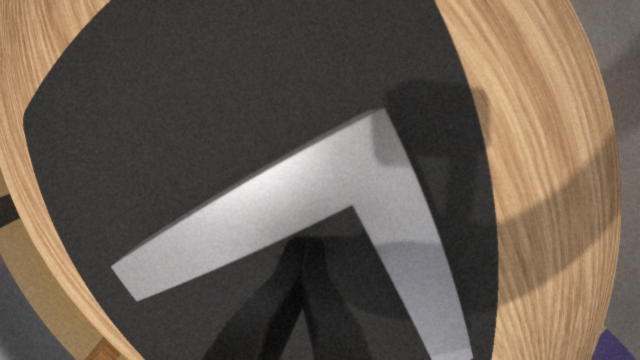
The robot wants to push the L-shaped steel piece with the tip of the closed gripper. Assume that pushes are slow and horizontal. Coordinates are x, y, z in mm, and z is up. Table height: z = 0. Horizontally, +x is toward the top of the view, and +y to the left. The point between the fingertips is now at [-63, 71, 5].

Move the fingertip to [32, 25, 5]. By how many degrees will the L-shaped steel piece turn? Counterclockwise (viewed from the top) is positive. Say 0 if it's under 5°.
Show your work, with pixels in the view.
The push goes from [306, 257] to [404, 67].
In the view, it goes mostly up.
The center of mass is at [328, 260]. Projected to the push's height, it's at [328, 247].
The push's line passes left of the center of mass.
Pushing up, left of the center of mass, turns it clockwise.
Answer: -27

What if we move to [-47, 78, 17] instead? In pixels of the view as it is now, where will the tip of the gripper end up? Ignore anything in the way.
[286, 243]

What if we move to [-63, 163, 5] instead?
[157, 245]
